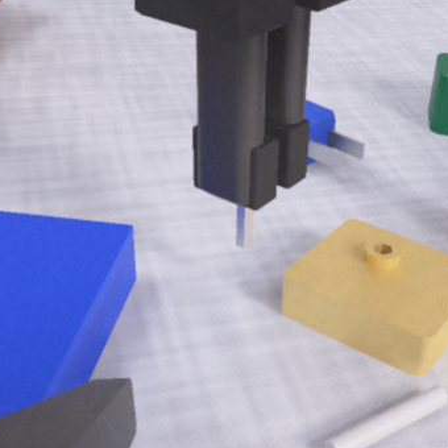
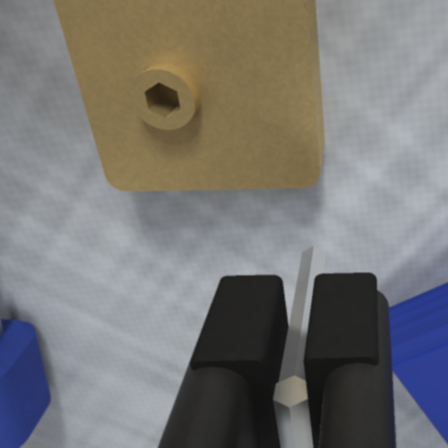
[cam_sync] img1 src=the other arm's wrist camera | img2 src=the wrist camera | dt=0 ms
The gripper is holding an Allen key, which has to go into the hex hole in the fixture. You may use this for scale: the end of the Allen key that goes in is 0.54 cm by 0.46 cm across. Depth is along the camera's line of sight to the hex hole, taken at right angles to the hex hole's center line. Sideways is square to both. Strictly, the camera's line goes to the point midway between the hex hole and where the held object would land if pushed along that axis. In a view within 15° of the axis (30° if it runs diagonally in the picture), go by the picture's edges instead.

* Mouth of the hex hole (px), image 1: (383,248)
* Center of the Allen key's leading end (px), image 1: (244,244)
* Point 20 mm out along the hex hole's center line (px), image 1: (392,187)
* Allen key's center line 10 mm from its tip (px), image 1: (245,213)
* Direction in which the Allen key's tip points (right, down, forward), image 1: [-0.10, 0.83, 0.55]
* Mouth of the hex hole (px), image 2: (162,100)
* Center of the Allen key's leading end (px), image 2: (314,256)
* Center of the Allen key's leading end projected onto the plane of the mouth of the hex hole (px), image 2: (315,255)
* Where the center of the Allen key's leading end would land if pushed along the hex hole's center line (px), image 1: (244,244)
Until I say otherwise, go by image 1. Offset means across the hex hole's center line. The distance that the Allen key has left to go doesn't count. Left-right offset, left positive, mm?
39 mm
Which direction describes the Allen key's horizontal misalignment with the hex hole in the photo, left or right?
Left
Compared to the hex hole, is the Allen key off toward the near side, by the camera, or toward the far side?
Toward the near side, 4 mm.
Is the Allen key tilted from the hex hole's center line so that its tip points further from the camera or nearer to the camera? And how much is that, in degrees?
0 degrees
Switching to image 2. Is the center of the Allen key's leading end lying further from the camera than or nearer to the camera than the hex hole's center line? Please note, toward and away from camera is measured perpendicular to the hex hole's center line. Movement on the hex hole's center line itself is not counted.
Further
